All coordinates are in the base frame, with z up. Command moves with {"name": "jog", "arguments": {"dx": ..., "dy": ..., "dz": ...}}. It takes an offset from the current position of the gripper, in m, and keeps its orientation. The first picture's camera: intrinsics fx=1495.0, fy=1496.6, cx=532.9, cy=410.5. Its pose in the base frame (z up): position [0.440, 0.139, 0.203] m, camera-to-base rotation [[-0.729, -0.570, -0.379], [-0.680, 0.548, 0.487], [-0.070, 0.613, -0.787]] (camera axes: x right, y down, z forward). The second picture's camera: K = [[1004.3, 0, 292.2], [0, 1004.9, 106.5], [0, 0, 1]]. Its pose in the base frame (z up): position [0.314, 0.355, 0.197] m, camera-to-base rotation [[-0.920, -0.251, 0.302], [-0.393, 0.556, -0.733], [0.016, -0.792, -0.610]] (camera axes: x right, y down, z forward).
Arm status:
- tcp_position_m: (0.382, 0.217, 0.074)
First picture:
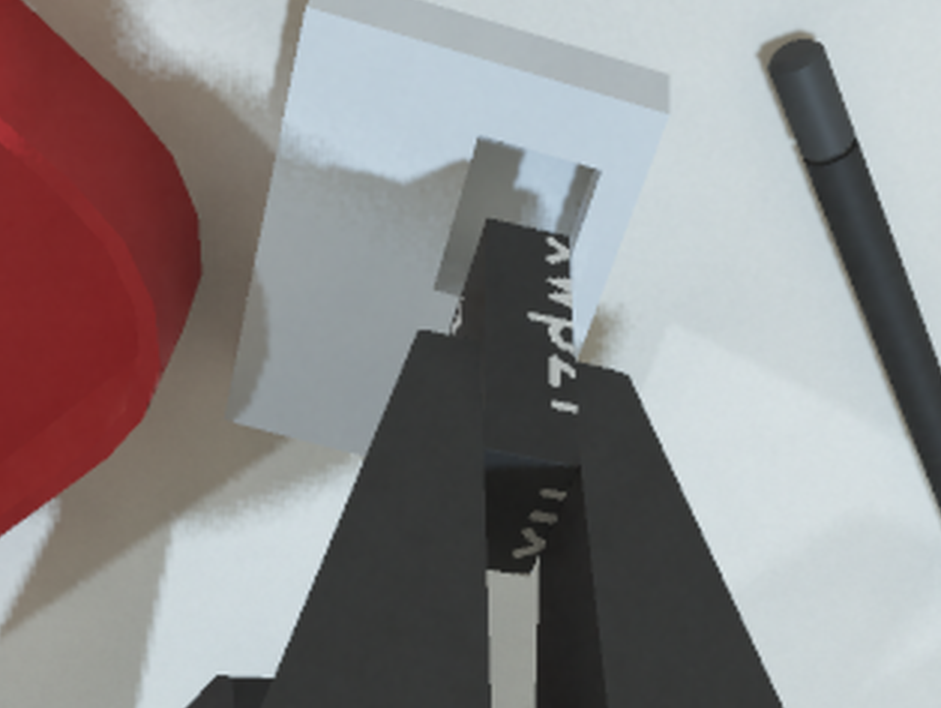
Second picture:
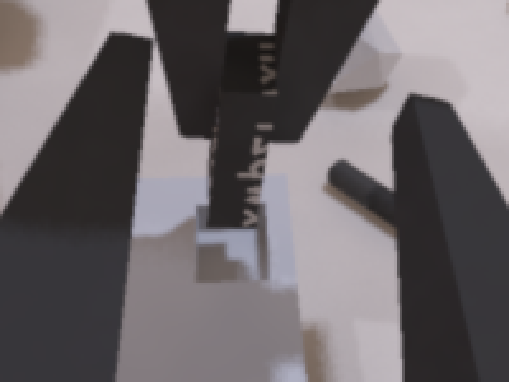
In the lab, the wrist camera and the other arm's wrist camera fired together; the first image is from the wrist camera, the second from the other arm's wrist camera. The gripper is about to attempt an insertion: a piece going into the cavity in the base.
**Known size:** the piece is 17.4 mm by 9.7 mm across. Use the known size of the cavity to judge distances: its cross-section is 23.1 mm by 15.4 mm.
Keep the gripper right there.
{"name": "jog", "arguments": {"dx": 0.000, "dy": 0.000, "dz": 0.000}}
